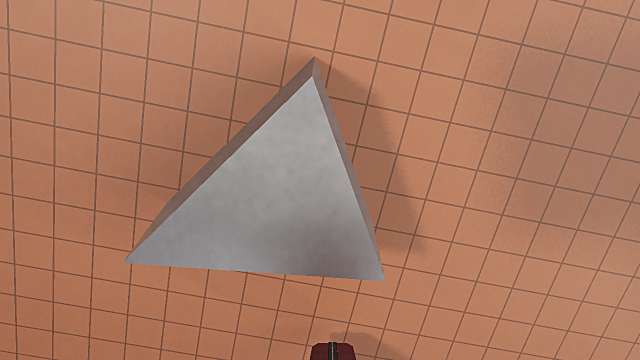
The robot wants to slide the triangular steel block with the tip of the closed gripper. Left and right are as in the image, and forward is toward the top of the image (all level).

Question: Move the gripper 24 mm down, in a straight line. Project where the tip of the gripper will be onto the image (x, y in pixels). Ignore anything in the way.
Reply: [330, 297]

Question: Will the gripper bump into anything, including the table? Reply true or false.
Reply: true
